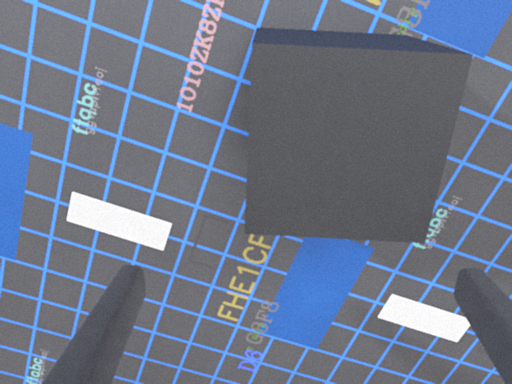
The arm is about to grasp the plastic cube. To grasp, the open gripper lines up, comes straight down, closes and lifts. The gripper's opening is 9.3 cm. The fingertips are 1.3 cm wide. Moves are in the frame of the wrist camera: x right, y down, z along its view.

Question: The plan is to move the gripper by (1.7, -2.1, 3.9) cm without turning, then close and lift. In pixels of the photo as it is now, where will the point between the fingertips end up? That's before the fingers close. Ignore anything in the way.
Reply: (331, 207)

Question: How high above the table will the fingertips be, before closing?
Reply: 2.2 cm

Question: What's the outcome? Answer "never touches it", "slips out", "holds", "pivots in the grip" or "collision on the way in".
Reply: slips out
